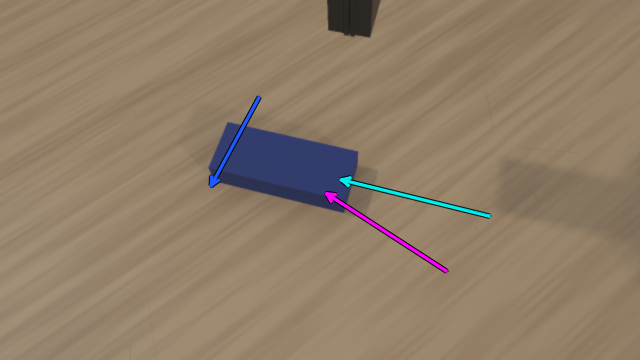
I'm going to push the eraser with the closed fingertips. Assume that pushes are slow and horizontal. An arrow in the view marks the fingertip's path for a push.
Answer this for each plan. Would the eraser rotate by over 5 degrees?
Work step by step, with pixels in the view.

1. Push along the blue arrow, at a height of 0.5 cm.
Center of mass: (284, 166)
Path: (258, 97) to (211, 185)
Looking along the push, its line passes 2.2 cm right of the center of mass.
Pushing on the right turns it counterclockwise.
Answer: Yes.
